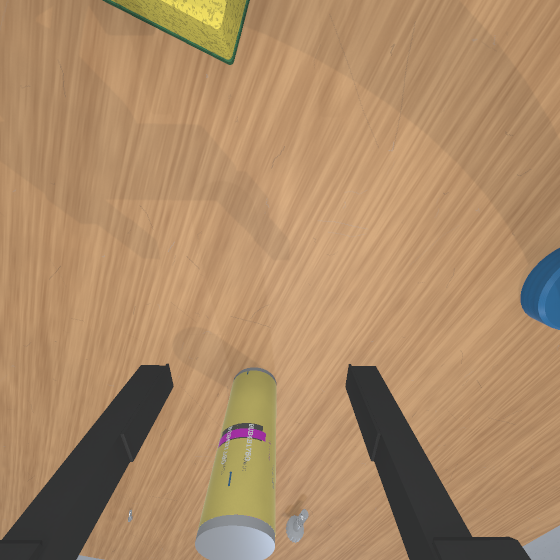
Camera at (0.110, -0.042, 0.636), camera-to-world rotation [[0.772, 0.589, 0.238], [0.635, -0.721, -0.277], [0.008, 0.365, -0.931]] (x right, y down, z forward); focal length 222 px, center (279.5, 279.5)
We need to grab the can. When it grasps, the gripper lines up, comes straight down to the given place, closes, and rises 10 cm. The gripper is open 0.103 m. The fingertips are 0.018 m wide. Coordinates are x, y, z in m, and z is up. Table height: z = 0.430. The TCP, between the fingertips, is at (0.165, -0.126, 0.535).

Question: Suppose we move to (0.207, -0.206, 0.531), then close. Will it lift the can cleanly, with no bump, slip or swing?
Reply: No

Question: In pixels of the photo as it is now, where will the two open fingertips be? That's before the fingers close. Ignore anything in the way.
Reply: (170, 462) and (307, 462)

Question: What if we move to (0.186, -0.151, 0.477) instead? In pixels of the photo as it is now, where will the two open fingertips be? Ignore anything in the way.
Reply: (208, 353) and (324, 353)

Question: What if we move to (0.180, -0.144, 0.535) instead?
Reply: (179, 404) and (343, 404)
